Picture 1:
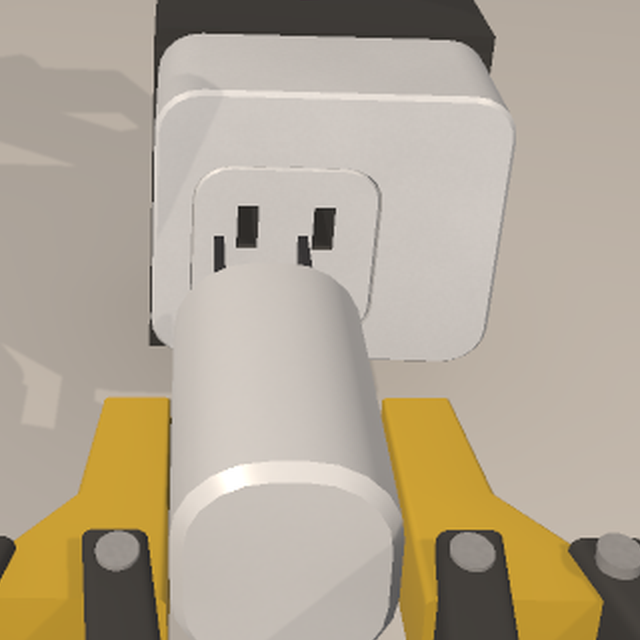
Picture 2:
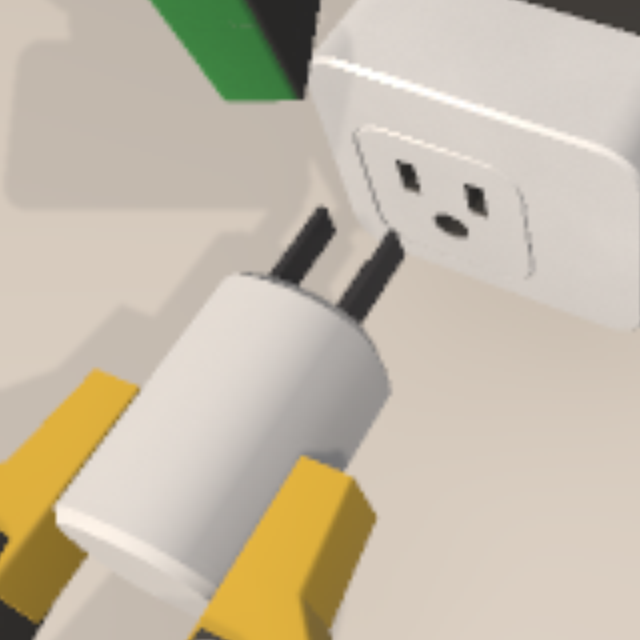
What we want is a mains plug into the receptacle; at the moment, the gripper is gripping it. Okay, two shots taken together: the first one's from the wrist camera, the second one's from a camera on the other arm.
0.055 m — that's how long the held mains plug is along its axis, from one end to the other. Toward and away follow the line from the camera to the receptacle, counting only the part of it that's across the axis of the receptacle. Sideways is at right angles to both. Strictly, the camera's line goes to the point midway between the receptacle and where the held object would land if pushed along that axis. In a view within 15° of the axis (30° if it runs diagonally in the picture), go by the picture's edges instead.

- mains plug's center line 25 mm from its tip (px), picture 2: (281, 381)
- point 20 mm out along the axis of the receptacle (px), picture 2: (385, 302)
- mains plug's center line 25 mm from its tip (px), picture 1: (269, 391)
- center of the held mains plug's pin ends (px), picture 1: (259, 279)
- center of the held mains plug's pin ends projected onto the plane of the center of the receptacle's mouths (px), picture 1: (255, 227)
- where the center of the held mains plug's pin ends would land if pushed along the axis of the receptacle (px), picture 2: (415, 180)
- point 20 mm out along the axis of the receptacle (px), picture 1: (293, 330)

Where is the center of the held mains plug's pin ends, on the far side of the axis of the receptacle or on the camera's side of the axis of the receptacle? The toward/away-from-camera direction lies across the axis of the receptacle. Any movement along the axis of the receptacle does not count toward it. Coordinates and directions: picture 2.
camera's side
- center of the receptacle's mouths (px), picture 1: (283, 253)
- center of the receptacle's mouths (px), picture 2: (446, 206)
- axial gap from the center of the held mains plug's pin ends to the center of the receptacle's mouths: 14.3 mm

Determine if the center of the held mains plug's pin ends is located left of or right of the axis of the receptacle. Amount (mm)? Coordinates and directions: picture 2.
6.8 mm left

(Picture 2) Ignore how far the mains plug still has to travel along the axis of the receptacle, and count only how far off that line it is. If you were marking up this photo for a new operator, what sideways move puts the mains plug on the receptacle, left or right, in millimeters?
Right, 6.8 mm
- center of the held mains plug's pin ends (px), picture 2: (370, 247)
